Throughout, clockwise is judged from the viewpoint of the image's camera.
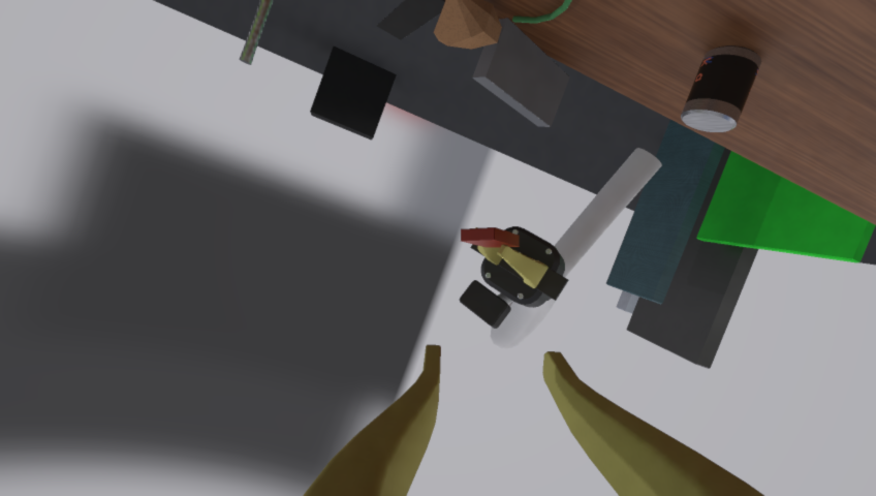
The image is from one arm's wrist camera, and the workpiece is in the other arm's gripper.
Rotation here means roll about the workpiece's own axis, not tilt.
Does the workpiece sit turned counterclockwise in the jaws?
yes

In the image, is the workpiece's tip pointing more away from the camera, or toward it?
toward
